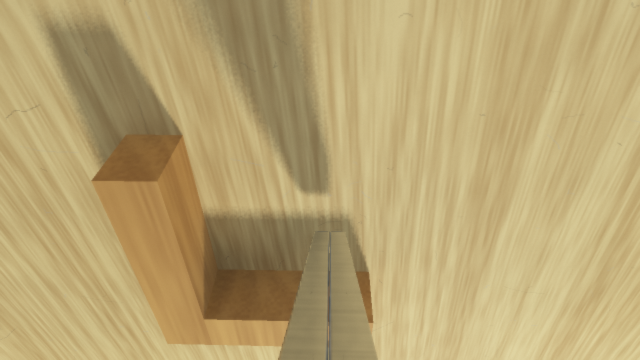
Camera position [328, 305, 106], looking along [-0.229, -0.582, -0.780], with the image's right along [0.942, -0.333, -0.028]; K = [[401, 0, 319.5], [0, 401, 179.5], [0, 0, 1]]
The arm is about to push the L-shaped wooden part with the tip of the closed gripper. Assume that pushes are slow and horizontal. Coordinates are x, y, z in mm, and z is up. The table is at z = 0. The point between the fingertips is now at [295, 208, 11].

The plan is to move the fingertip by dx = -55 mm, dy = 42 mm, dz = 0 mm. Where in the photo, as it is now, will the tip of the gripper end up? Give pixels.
[121, 191]

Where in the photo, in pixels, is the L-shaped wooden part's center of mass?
[228, 277]

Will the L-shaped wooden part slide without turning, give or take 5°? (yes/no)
no
